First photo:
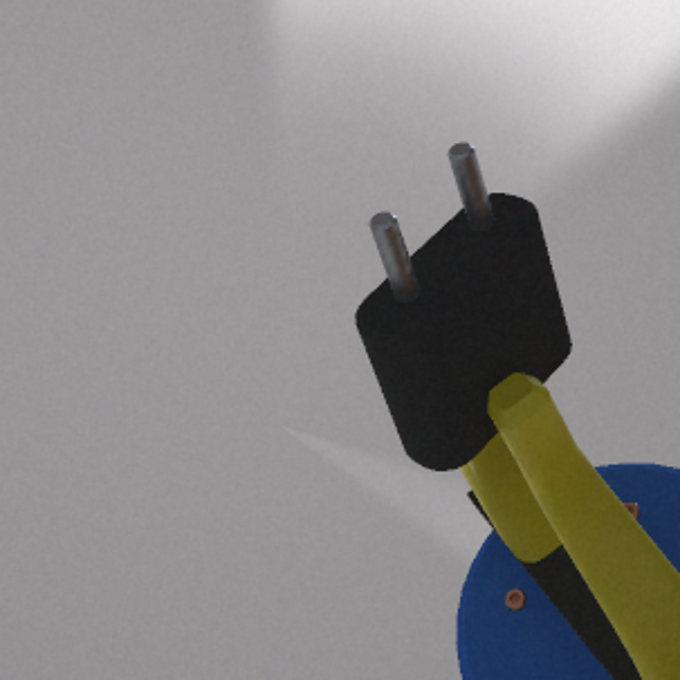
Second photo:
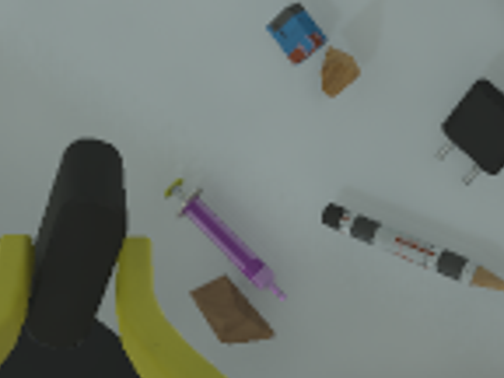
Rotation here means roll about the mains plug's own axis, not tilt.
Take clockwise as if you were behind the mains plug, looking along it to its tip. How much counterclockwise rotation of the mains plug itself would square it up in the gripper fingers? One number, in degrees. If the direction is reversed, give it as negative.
18
